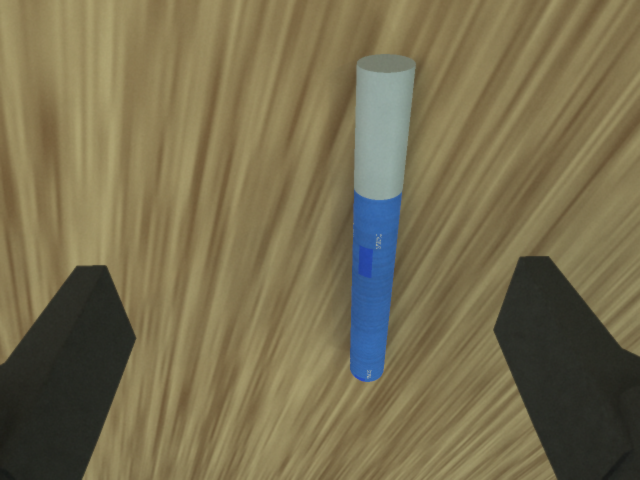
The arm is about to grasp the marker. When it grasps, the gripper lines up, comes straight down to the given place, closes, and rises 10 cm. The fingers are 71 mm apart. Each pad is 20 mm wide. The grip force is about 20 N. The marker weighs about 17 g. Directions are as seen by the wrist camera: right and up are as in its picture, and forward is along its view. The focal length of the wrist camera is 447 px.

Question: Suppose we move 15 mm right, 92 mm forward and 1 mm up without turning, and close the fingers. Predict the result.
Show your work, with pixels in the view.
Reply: Open fingertips: (265, 267) and (446, 263)
Their height above the table: 5 mm
Way in: clear.
The fingers overlap it by 11 mm from their tips.
Width at the pads: 16 mm
Once gripped, the pads press on it head-on.
Weight: about 17 g
Center of mass: (373, 254), 8 mm horizontally from the middle of where it's gripped
The pads can hold that.
Answer: It's held firmly, and lifts cleanly.

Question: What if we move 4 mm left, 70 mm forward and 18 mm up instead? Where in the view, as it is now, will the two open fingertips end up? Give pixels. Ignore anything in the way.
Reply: (202, 221) and (409, 217)

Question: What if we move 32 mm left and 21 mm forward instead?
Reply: (25, 291) and (330, 284)

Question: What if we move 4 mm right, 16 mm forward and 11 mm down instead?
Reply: (173, 345) and (495, 337)

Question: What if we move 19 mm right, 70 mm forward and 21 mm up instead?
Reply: (269, 212) and (476, 208)

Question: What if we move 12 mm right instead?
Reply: (187, 304) and (569, 296)

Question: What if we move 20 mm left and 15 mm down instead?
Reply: (17, 385) and (400, 376)

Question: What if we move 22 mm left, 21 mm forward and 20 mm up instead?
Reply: (68, 206) and (373, 201)
